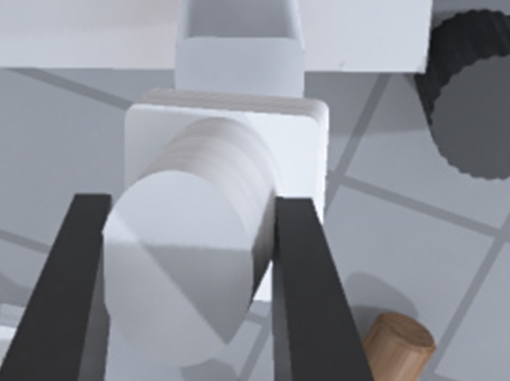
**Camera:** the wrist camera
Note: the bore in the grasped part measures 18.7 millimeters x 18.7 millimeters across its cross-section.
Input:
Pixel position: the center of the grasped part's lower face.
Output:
[232, 183]
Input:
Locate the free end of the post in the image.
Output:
[238, 98]
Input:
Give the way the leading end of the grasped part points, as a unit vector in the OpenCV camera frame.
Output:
[0.23, -0.31, 0.92]
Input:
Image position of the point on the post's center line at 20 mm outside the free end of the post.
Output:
[240, 158]
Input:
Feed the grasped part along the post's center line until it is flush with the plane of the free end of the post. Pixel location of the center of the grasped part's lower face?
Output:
[231, 114]
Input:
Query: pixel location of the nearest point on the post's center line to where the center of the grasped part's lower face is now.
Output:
[240, 166]
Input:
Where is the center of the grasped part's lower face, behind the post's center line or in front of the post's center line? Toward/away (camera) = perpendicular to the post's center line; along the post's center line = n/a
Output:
behind
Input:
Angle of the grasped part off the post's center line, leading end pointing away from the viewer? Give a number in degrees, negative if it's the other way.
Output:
10
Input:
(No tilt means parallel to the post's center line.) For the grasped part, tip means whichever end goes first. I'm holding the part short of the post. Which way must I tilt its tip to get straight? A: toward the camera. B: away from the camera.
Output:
A
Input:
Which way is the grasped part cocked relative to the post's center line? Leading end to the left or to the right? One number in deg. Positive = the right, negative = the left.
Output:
10
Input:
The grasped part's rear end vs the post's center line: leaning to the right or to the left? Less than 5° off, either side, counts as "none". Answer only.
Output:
left
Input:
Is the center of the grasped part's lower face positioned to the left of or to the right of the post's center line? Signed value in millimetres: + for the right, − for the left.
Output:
-1.1
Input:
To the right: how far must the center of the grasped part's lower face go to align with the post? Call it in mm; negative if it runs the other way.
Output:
1.1
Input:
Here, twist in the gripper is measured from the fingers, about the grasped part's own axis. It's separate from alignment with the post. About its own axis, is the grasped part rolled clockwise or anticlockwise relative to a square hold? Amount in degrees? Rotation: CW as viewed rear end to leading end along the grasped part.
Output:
1° clockwise
